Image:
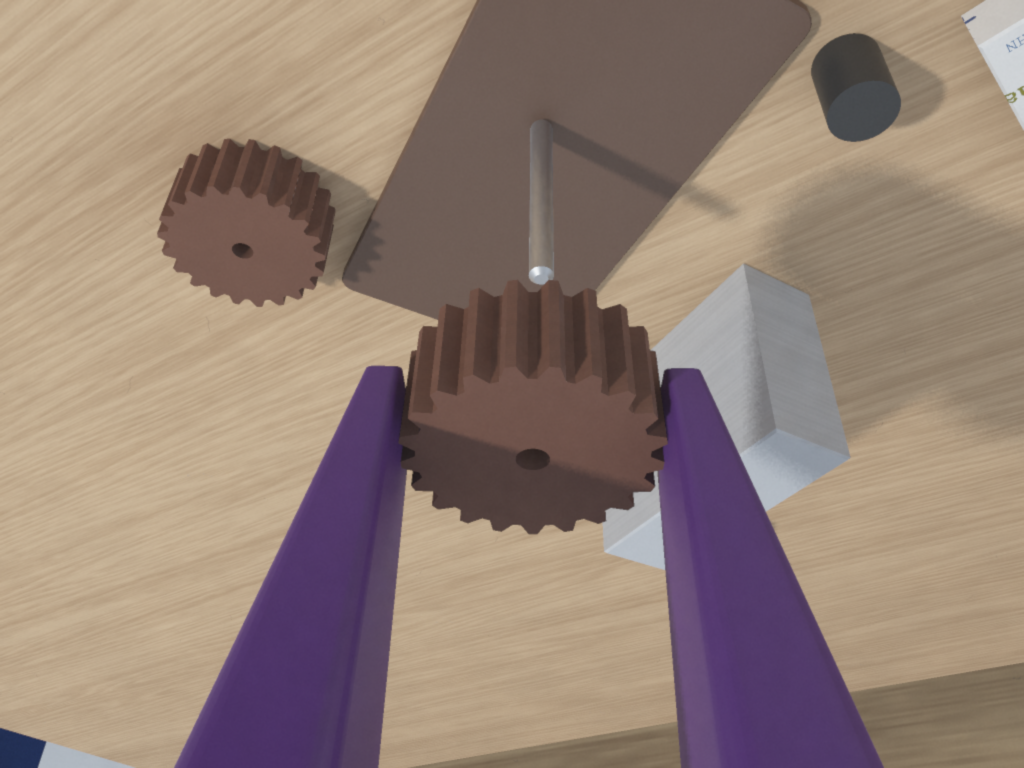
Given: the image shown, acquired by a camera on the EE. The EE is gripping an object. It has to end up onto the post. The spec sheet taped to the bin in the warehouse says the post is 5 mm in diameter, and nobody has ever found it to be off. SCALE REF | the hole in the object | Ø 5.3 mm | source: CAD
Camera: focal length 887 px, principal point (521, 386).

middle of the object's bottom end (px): (533, 373)
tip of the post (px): (541, 279)
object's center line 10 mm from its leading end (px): (533, 419)
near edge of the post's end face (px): (541, 274)
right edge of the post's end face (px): (548, 279)
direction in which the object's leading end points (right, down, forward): [0.01, -0.73, 0.68]
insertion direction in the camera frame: [0.01, -0.79, 0.62]
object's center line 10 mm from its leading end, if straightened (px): (532, 422)
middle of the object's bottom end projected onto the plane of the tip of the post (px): (534, 234)
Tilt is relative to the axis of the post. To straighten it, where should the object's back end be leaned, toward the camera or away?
It should be leaned away from the camera.
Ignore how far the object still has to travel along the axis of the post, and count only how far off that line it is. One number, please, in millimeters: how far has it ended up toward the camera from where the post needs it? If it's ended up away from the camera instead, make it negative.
+12 mm
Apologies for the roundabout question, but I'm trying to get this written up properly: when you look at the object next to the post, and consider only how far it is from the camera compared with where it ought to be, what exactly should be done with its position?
Move it farther from the camera
